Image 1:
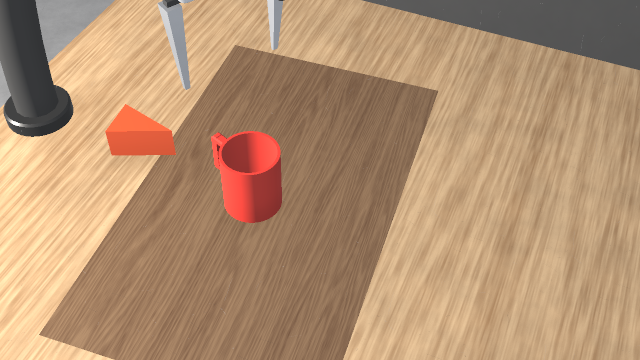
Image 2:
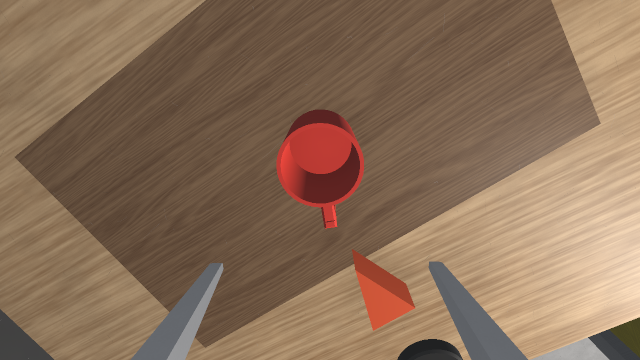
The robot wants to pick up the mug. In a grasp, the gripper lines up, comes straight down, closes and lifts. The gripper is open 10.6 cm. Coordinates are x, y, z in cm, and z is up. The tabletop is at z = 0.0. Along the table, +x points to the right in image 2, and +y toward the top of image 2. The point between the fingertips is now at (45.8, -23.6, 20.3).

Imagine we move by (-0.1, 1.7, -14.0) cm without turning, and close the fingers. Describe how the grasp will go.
It's held firmly, and lifts cleanly.

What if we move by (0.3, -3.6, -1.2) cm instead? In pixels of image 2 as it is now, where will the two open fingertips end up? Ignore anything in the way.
(239, 307) and (421, 306)

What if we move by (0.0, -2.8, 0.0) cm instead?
(227, 310) and (423, 309)

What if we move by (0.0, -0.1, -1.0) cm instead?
(228, 256) and (422, 255)

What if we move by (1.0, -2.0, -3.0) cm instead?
(255, 266) and (426, 265)
